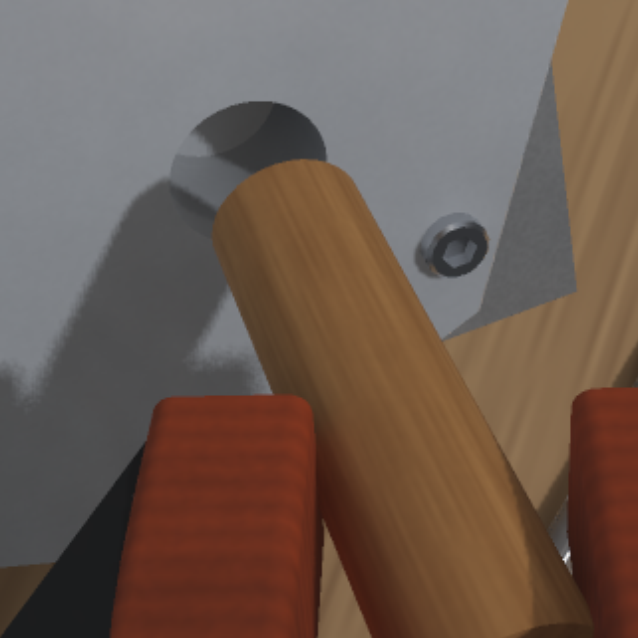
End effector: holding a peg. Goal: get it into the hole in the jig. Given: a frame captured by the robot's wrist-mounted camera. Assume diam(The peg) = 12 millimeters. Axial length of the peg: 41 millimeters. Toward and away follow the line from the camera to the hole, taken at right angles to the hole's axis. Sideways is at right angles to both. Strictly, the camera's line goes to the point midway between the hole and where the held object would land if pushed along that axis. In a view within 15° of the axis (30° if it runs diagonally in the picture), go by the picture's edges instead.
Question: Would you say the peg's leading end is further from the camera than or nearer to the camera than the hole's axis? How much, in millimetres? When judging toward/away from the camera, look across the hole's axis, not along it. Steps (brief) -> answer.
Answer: Tip at [287, 221], hole at [249, 173]
Gap along the axis ≈ 12.2 mm
Pushed straight in, it lands at [246, 145]
Its miss has a component of 26.0 px nearer to the camera
Scale that way ≈ 9.88 px/mm
Offset = 26.0 / 9.88 = 2.6 mm
Final answer: Nearer, 2.6 mm
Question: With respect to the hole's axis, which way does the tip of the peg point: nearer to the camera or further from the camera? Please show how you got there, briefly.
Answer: If it were straight, the peg would be seen about 36° from end-on
It's seen about 44° from end-on
Its rear end leans 44 - 36 = 8° further from the camera, so its tip points nearer to the camera
Final answer: Nearer
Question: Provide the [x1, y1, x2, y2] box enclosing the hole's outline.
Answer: [170, 101, 326, 242]
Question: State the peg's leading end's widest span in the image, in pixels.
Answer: 156 px
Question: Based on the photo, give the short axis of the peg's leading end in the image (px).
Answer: 111 px
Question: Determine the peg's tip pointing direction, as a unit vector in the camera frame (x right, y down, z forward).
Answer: [-0.33, -0.59, 0.74]
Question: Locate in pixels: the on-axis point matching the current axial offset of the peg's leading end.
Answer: [290, 251]
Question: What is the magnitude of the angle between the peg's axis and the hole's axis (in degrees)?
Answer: 8°
